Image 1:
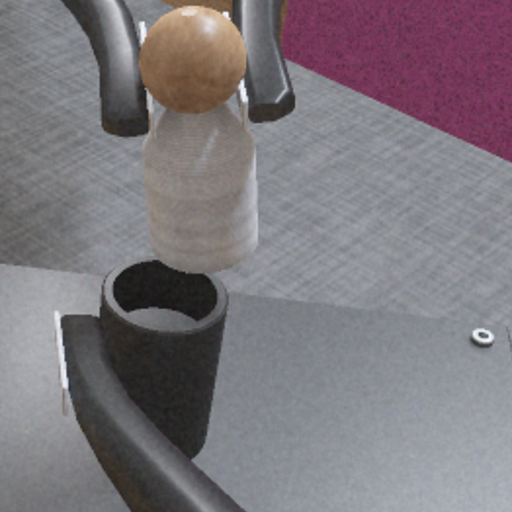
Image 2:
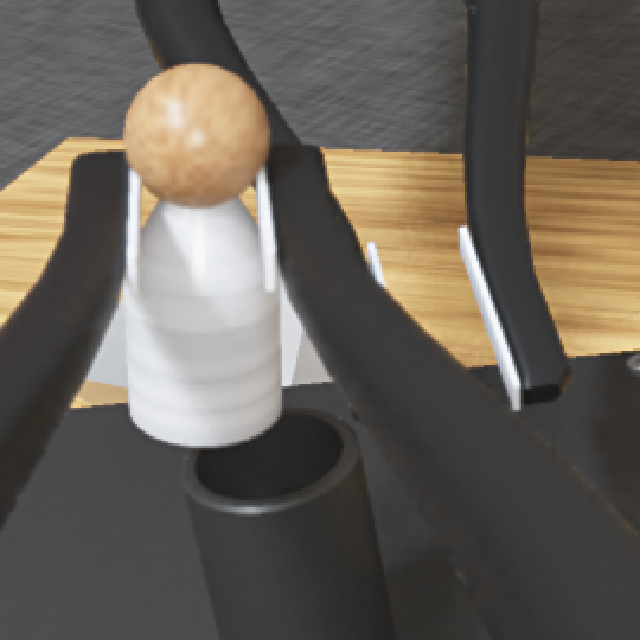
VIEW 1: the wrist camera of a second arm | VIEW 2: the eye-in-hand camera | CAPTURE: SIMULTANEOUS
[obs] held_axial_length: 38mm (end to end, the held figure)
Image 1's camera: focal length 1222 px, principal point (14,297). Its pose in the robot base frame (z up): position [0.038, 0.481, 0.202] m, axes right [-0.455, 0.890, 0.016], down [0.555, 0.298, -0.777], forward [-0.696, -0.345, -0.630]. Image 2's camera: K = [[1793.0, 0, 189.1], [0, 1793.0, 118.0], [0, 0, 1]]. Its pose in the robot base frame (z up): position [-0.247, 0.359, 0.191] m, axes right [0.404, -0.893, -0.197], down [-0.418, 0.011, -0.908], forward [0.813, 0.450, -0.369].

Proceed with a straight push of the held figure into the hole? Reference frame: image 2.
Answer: No. Swing the held figure's back end 9° to the left, pivoting on its leading end. Move the held figure 5.3 mm to the right and 1.6 mm further from the camera. Then guide it straight in.
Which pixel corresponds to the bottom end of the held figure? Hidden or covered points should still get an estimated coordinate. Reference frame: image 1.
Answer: (204,242)
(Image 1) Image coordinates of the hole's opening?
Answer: (164,292)
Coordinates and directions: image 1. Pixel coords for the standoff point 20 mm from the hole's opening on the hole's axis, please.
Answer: (178,182)
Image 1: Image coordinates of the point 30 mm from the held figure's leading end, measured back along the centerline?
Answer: (192,64)
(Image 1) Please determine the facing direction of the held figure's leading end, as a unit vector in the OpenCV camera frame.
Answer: [0.15, 0.77, 0.62]
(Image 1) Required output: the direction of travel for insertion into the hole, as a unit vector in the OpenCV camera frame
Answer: [-0.02, 0.78, 0.63]
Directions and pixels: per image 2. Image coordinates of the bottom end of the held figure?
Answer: (206,408)
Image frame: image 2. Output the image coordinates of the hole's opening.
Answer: (268,455)
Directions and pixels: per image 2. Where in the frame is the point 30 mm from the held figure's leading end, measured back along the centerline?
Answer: (197,142)
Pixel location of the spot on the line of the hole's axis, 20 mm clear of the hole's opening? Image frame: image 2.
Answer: (233,291)
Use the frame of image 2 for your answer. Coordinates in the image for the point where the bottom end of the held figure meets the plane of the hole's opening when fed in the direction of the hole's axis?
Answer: (221,474)
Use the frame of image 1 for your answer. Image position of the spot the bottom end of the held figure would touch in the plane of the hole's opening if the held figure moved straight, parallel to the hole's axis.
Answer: (198,285)
